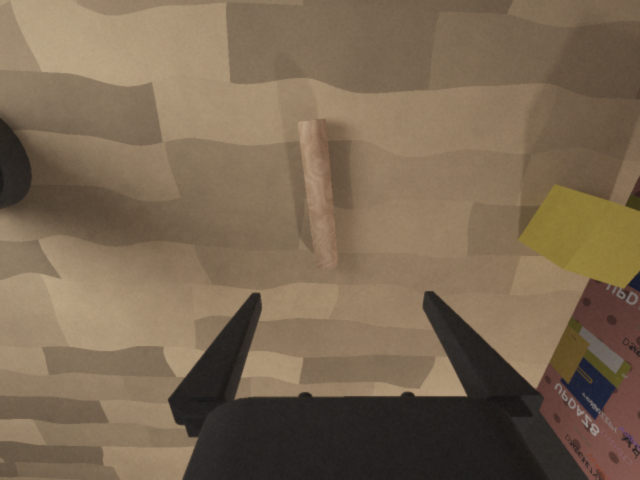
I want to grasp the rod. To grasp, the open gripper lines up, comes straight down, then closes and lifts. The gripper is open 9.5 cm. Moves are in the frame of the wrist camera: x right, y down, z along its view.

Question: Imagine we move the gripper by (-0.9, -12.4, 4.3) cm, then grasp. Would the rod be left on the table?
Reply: No.

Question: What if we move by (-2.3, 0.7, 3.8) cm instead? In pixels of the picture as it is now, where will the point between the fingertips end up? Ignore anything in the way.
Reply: (306, 299)

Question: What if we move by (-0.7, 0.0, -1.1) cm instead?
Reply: (331, 304)

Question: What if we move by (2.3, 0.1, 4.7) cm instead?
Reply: (368, 288)
